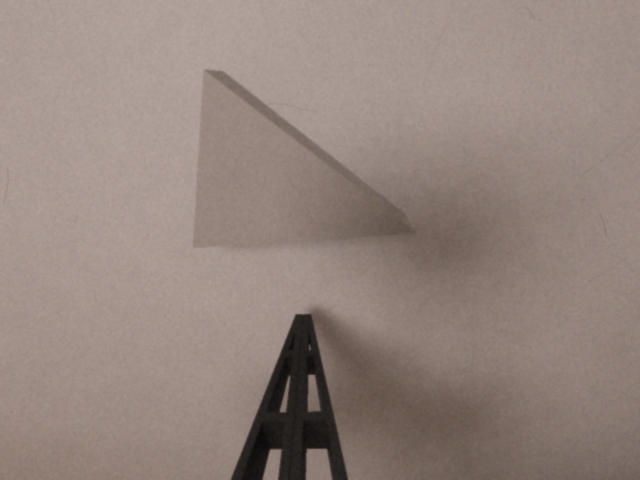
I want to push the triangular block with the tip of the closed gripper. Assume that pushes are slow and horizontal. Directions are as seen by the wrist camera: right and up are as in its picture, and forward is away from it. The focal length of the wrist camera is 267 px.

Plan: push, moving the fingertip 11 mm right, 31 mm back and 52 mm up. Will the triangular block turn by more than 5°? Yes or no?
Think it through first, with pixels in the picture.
The push goes from (303, 318) to (329, 198).
In the picture, it goes mostly up.
The center of mass is at (279, 186). Projected to the push's height, it's at (278, 190).
The push's line passes right of the center of mass.
Pushing up, right of the center of mass, turns it counterclockwise.
Answer: Yes
